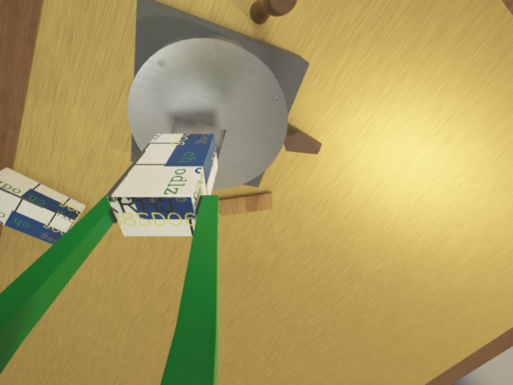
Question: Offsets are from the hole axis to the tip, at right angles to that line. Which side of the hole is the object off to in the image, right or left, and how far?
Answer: Left, 6 mm
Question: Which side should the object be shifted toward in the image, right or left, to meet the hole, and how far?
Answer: Right, 6 mm
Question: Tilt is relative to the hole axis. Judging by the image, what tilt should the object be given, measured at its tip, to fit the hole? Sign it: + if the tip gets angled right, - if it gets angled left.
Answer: -7°
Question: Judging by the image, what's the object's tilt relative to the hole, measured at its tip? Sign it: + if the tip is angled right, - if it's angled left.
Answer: 7°
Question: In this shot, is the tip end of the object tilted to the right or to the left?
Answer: It's tilted to the right.
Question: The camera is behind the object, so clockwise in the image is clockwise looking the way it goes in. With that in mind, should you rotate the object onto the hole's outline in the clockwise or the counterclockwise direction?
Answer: Rotate it in the clockwise direction.
